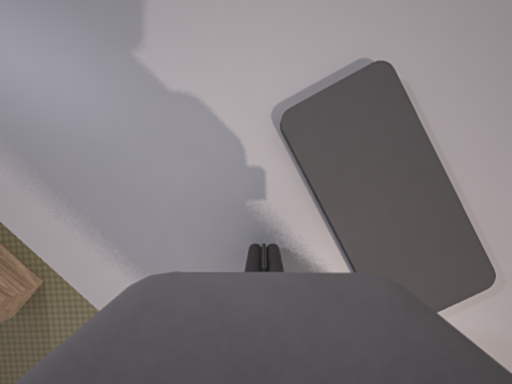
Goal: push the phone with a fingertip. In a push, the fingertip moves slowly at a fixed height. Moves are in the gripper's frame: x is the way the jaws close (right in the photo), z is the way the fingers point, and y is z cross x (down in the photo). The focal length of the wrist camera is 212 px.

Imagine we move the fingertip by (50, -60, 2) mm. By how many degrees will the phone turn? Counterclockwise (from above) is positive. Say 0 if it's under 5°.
-27
